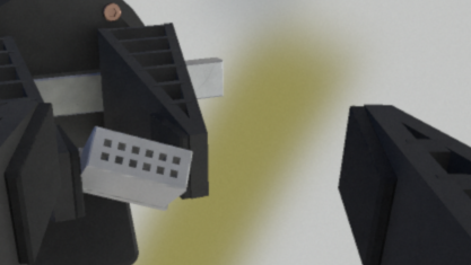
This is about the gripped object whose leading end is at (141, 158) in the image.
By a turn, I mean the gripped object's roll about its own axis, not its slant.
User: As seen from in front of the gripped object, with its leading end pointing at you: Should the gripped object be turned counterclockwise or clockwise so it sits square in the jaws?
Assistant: Counterclockwise
